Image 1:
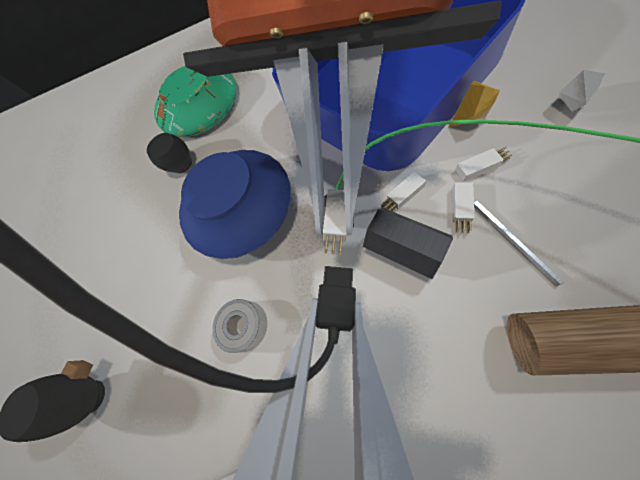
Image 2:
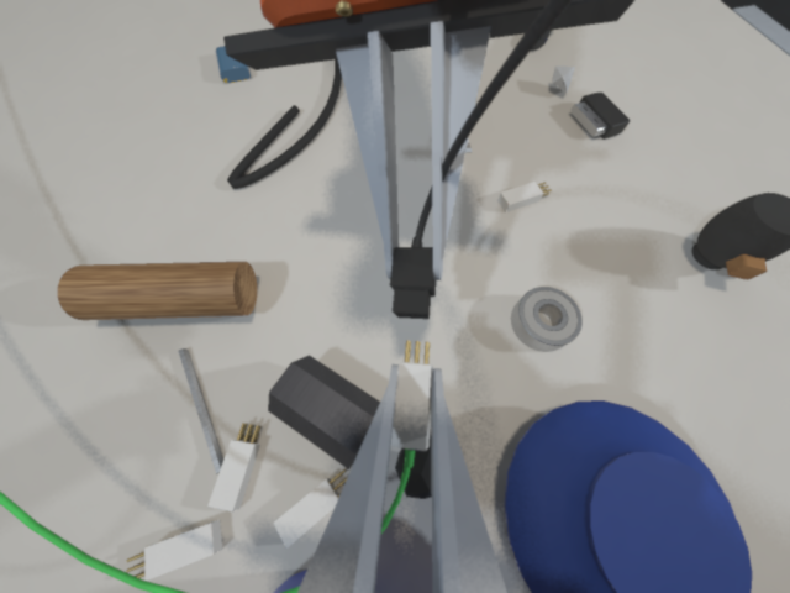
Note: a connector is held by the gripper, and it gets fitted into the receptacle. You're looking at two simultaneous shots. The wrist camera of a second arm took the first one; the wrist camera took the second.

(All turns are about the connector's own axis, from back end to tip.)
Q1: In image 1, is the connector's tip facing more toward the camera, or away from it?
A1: toward
